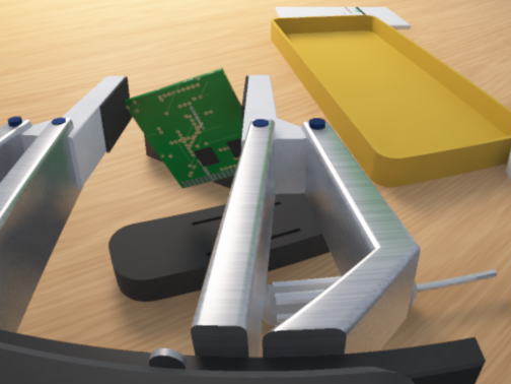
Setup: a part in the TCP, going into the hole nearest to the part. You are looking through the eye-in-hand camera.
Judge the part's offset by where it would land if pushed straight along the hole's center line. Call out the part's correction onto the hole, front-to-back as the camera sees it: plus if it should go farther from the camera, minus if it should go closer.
-3.3 mm

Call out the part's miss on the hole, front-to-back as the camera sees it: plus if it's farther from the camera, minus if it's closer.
+3.3 mm

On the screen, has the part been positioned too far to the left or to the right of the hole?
It has been positioned too far to the left.

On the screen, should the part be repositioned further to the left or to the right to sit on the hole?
It should be repositioned further to the right.

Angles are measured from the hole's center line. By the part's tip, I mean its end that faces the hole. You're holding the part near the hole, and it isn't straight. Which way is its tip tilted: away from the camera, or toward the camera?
away

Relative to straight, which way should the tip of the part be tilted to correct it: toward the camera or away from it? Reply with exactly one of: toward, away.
toward

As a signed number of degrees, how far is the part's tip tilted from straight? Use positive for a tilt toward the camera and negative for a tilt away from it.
-10°

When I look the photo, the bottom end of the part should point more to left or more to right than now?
left

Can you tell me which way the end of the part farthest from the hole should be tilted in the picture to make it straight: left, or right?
Right

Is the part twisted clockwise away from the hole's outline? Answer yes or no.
Yes
